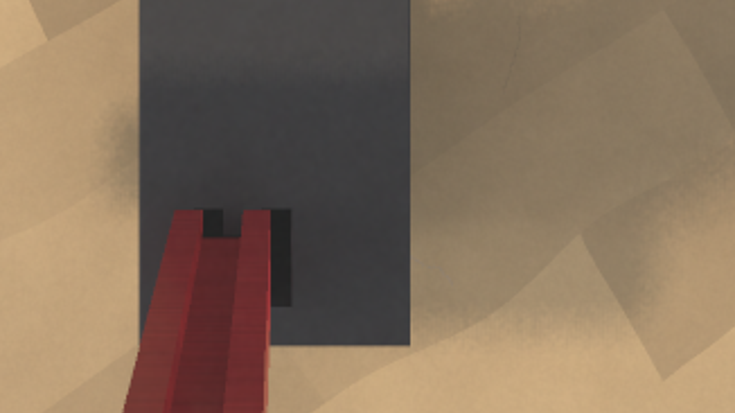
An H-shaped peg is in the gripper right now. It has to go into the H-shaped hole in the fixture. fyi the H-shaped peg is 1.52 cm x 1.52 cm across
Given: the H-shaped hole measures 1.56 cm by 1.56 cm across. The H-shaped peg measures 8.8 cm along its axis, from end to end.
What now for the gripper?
Move the H-shaped peg 3.1 mm right. Then guide it straight in.
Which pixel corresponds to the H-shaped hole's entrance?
[242, 257]
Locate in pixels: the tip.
[222, 257]
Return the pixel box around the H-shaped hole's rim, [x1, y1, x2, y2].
[193, 208, 291, 306]
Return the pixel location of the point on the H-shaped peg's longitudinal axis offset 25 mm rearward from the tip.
[214, 319]
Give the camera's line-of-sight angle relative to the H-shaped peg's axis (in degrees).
19
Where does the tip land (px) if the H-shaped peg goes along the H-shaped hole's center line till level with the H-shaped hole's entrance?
[222, 257]
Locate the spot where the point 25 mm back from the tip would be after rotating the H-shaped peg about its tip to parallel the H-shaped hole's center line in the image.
[215, 321]
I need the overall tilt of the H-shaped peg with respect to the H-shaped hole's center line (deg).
1
